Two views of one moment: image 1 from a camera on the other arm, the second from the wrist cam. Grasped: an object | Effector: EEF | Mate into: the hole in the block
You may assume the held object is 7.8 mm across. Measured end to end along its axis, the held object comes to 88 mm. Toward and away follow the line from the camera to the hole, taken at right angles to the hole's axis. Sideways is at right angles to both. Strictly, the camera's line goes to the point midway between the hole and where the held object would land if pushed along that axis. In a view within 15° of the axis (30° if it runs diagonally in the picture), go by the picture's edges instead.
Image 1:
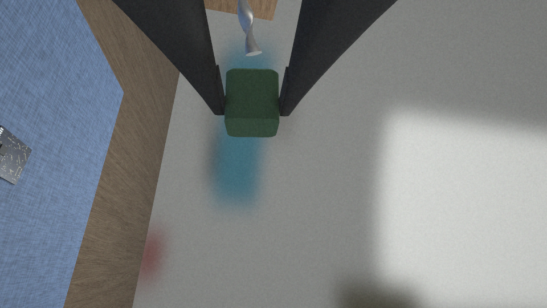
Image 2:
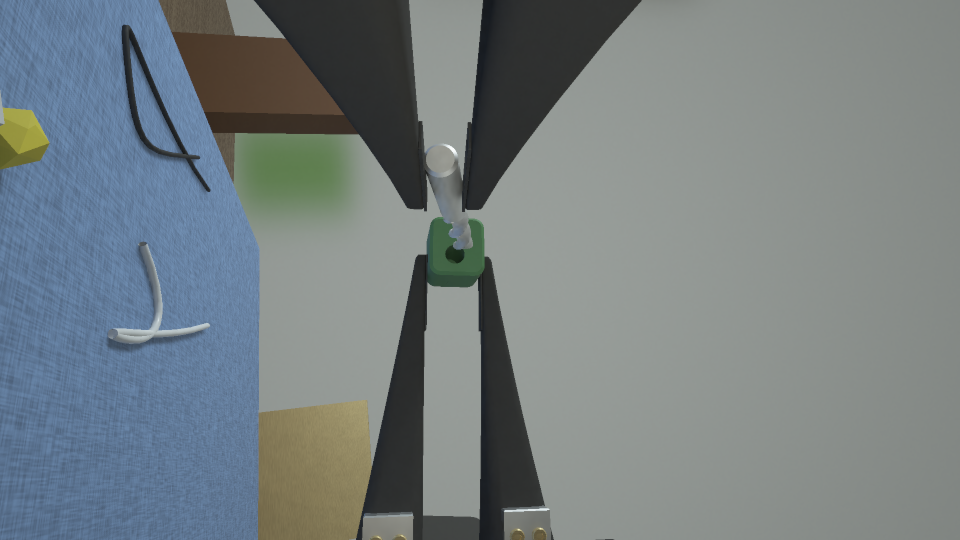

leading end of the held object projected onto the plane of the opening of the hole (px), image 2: (458, 253)
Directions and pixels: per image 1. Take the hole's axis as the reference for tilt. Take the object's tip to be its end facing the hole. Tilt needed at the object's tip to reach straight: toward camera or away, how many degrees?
Toward, 5°
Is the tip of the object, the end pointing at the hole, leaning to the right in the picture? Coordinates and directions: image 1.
Yes
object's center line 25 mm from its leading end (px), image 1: (244, 5)
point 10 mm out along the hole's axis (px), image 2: (458, 247)
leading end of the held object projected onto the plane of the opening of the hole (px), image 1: (253, 77)
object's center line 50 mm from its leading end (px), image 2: (453, 208)
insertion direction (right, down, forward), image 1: [0.01, 0.97, -0.26]
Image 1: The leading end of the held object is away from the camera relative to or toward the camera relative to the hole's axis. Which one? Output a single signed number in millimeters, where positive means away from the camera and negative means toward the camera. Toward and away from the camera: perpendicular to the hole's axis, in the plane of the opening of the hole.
+0.4
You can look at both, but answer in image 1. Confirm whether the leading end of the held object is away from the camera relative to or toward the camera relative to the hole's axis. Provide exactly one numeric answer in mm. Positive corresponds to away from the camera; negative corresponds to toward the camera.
+0.4
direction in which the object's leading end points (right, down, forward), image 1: [0.19, 0.97, -0.15]
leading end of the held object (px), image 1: (253, 53)
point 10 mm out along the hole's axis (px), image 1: (250, 57)
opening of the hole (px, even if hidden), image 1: (249, 77)
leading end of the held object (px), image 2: (463, 244)
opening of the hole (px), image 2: (454, 254)
